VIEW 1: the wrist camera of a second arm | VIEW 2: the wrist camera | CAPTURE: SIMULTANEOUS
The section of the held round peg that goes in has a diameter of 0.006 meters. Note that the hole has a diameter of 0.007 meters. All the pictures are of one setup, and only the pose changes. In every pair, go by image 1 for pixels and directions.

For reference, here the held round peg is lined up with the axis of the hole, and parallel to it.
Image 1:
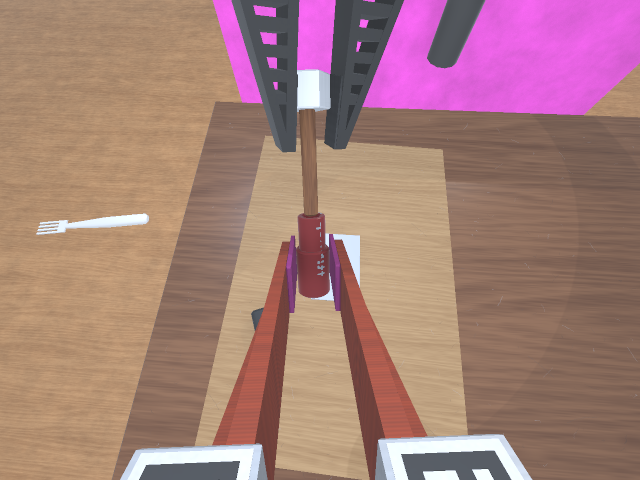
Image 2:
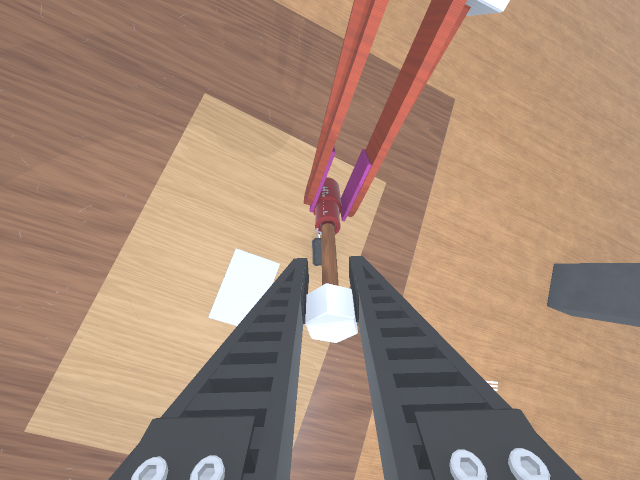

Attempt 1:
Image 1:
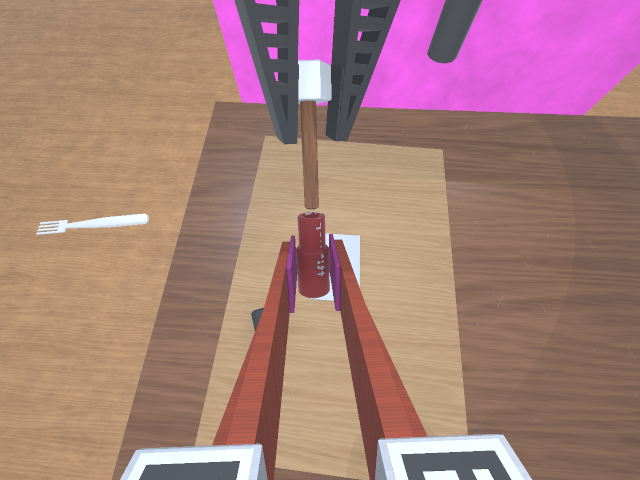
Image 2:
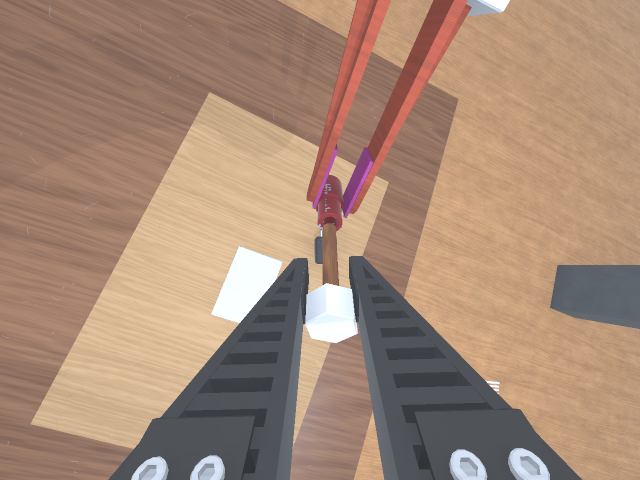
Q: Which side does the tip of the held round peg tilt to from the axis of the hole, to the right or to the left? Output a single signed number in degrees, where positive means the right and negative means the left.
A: -0.1
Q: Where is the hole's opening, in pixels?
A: [311, 215]

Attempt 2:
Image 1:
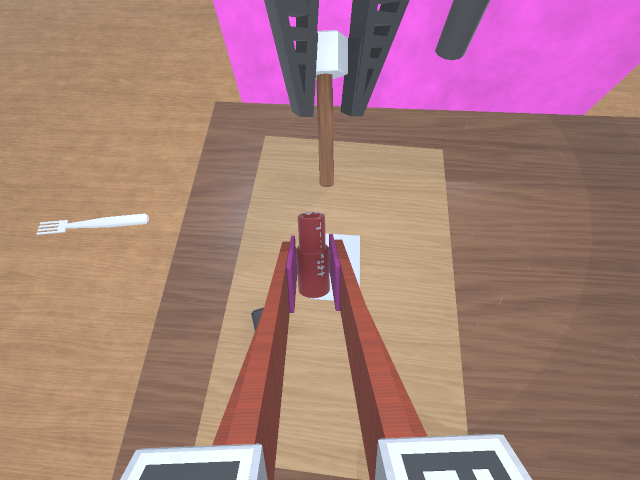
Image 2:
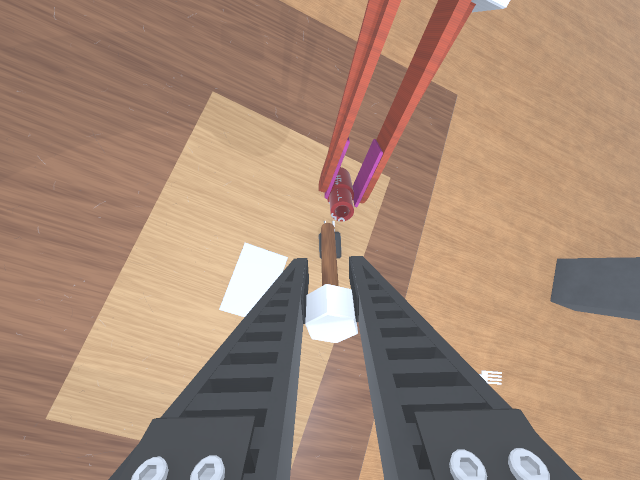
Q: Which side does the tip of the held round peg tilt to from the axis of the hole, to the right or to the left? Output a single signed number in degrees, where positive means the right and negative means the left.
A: 0.3
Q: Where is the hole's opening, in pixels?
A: [311, 215]

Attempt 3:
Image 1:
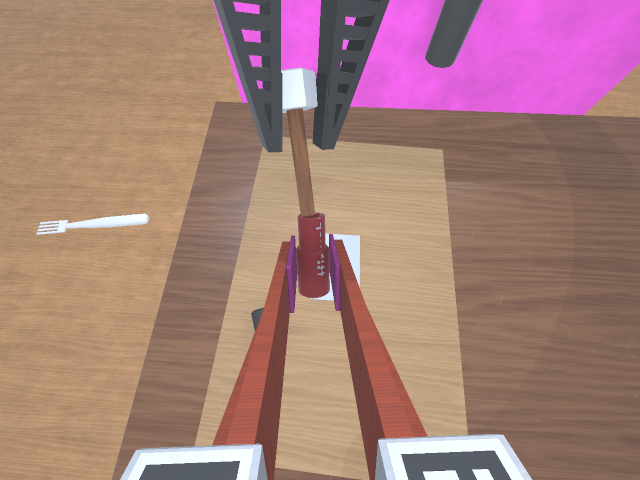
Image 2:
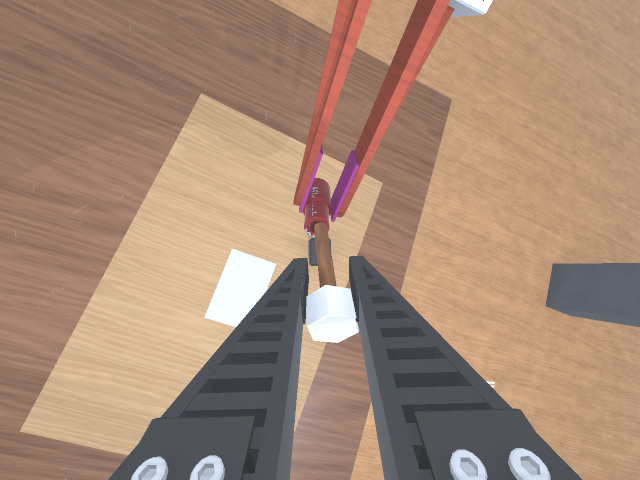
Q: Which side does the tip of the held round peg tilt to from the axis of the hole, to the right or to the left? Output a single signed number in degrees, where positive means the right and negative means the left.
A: 4.7
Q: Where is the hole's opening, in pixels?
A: [311, 215]
